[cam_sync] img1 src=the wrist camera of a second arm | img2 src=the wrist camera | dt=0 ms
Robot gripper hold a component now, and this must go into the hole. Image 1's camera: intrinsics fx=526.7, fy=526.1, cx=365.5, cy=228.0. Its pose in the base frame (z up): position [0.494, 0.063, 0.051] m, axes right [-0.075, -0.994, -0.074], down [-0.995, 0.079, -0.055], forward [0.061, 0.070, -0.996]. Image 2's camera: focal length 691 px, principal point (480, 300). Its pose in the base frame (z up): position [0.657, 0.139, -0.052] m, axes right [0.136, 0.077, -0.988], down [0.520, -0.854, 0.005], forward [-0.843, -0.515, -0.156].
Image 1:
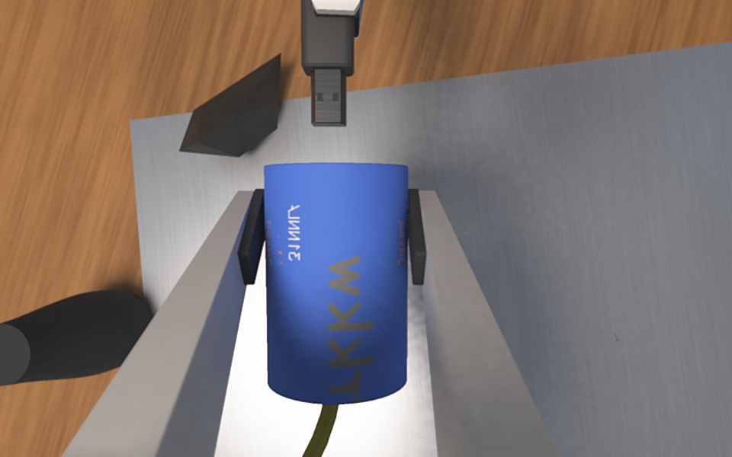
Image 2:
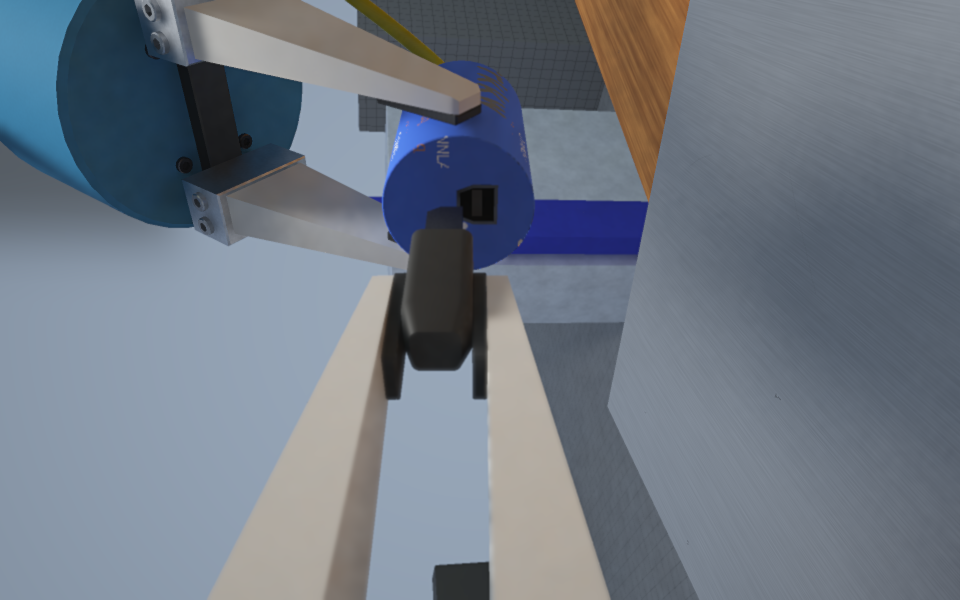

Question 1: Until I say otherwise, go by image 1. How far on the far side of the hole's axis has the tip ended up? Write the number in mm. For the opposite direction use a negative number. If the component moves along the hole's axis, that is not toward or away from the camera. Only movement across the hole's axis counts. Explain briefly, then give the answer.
Image 1: tip at (328, 125), hole at (333, 167)
Image 2: tip at (445, 222), hole at (477, 204)
Let g be the gap along the axis, d the offset away from image 1's camera, and s the offset to the right in image 1
s ≈ -1.1 mm
In image 1 it looks 9.6 mm out along the axis: 1.0 g - 0.05 d = 9.6
In image 2 it looks -6.6 mm across the axis (right is positive): 1.0 d + 0.05 s = -6.6
Solving: g = 9.3 mm, d = -6.5 mm
So: -6.5
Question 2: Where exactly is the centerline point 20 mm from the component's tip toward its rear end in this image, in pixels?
(328, 36)
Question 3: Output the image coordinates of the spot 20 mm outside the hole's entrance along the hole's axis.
(333, 83)
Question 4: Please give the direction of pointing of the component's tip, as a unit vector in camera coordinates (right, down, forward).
[0.00, 1.00, 0.07]
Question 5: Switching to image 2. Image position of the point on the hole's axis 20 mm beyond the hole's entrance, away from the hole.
(477, 253)
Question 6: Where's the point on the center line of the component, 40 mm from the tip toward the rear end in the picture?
(436, 345)
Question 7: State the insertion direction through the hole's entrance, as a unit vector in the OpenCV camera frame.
[0.00, -0.59, 0.81]
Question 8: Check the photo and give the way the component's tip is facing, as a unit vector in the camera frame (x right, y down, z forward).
[0.00, -0.59, 0.81]
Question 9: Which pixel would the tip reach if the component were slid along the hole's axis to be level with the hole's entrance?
(446, 201)
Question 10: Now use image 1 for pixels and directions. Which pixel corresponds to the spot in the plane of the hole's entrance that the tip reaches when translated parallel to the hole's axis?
(329, 165)
